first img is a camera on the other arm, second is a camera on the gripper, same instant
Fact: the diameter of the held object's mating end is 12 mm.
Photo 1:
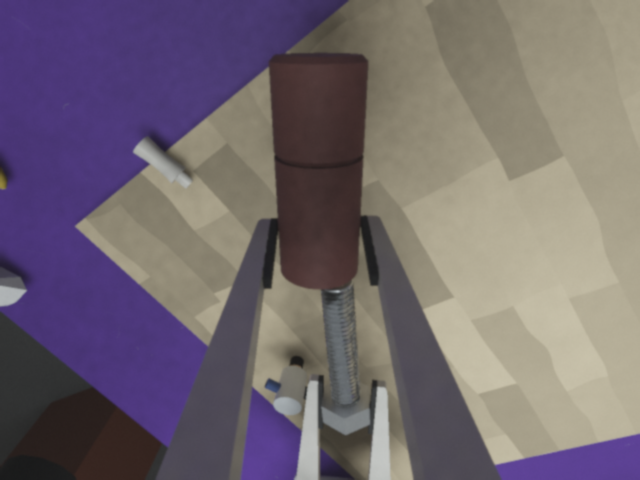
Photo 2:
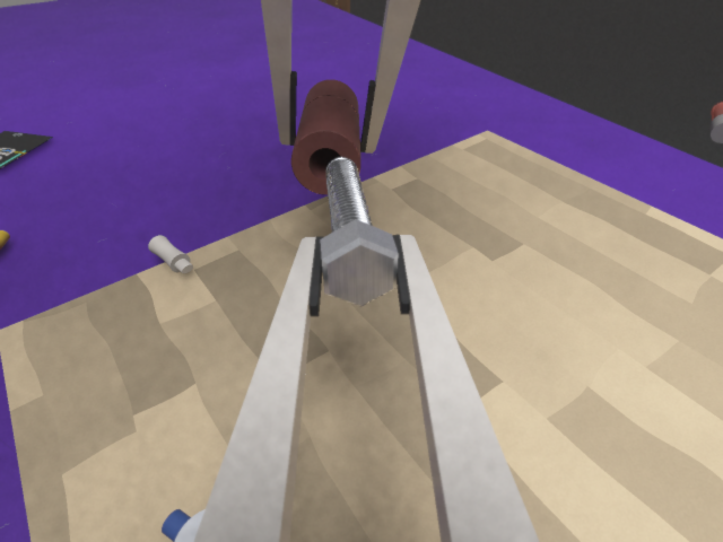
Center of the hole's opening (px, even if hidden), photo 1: (319, 267)
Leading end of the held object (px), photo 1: (336, 281)
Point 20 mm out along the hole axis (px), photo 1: (319, 314)
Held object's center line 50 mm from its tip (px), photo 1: (345, 389)
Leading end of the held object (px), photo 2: (341, 172)
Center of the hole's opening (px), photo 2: (326, 164)
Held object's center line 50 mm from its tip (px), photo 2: (355, 246)
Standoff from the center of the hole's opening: 5.4 mm
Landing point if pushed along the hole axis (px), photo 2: (342, 165)
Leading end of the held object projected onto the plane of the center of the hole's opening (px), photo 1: (336, 268)
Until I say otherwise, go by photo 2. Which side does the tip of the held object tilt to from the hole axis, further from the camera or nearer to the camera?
Further
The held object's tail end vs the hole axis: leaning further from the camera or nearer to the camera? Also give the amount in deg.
Nearer, 3°
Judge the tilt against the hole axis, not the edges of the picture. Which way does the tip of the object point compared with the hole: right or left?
Left
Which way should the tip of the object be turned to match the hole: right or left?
Right
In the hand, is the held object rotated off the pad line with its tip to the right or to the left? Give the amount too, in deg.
Left, 5°
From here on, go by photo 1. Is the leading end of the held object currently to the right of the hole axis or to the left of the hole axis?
Right
